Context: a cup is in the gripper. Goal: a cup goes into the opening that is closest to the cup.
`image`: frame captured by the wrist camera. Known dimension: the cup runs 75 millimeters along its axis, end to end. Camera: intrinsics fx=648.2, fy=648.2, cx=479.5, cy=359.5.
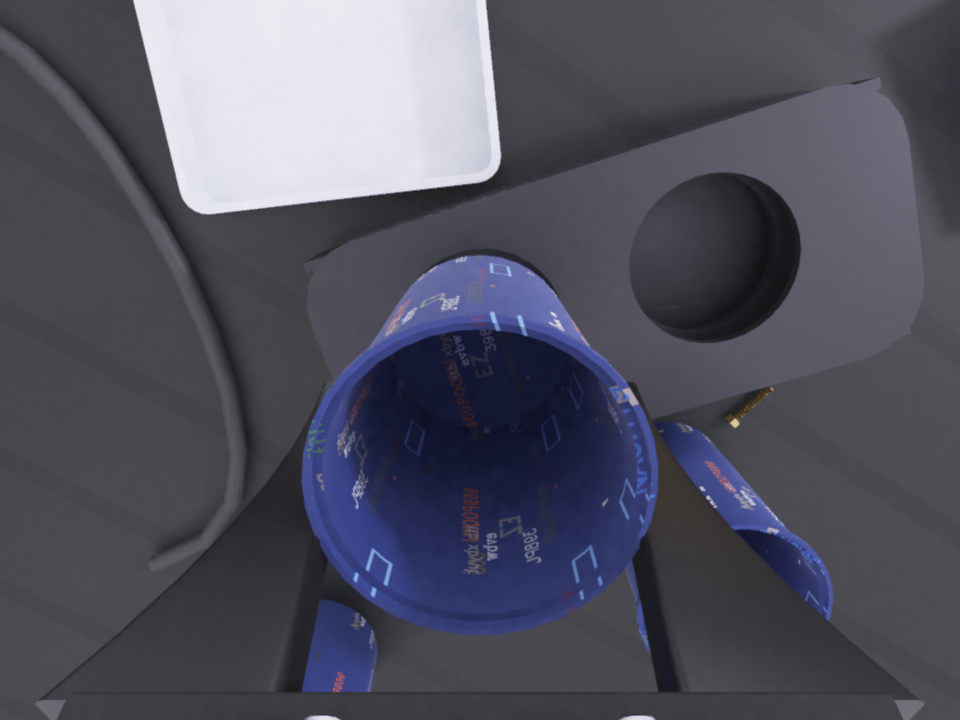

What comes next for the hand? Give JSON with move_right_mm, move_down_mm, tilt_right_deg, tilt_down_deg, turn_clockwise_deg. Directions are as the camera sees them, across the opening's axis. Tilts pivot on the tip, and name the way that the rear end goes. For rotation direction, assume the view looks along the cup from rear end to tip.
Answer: {"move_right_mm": 0.9, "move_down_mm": 3.6, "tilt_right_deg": 0, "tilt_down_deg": 0, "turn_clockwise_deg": 0}
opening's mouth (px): (482,331)
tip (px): (479,346)
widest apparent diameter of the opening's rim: 165 px
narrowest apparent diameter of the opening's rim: 159 px
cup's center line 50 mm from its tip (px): (479,421)
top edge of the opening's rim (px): (483,248)
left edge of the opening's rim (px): (400,331)
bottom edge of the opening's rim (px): (482,408)
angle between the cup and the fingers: 22 degrees
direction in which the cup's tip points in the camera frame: [0.00, -0.30, 0.95]
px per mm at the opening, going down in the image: 3.2
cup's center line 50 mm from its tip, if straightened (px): (479,421)
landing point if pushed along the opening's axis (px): (479,320)
